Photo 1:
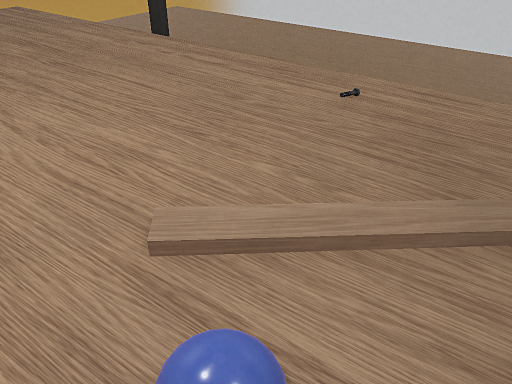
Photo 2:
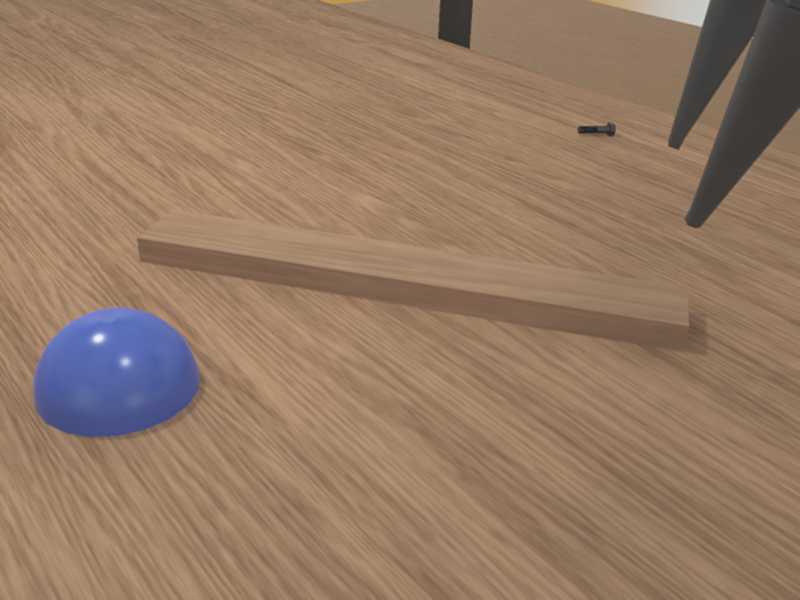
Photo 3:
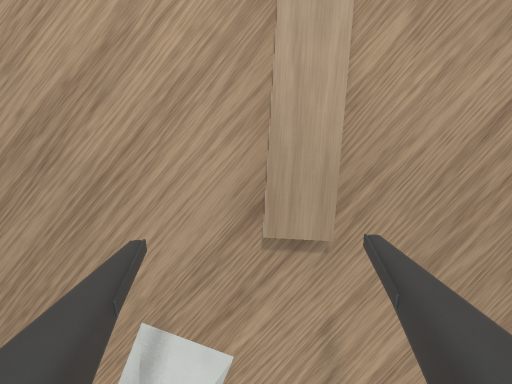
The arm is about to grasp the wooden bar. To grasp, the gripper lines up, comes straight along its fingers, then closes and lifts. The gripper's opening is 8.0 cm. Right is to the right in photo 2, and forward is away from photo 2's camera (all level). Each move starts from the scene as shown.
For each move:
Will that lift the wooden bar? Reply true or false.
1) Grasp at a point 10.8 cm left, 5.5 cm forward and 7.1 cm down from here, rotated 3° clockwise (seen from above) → true
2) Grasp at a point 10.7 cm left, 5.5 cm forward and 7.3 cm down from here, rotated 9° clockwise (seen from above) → true
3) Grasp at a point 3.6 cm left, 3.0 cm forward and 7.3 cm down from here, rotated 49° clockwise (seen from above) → false
